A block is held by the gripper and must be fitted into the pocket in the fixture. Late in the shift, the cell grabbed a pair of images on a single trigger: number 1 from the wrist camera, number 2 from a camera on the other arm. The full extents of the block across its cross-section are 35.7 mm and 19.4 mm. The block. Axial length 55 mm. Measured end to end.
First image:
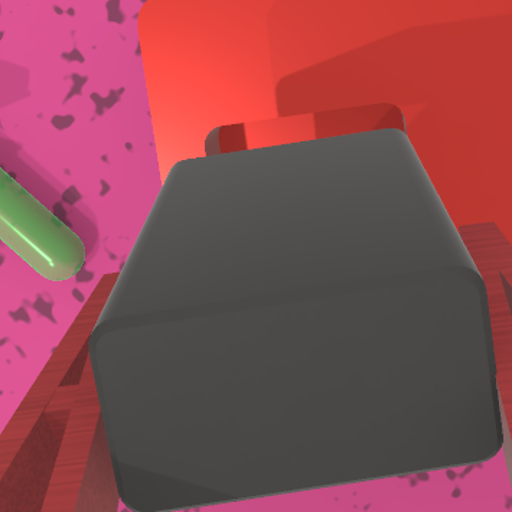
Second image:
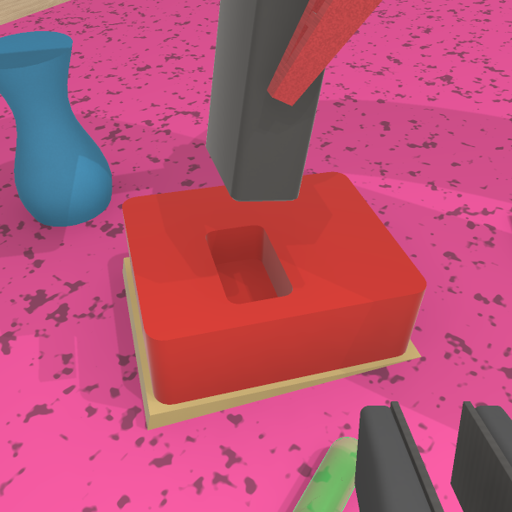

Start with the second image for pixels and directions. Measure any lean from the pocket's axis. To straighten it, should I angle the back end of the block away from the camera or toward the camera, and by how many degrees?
Toward the camera, 6 degrees

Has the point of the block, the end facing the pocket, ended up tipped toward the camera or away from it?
Toward the camera

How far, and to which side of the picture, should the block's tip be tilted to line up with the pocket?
6° to the right

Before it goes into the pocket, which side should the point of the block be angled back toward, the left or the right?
It should be angled back toward the right.
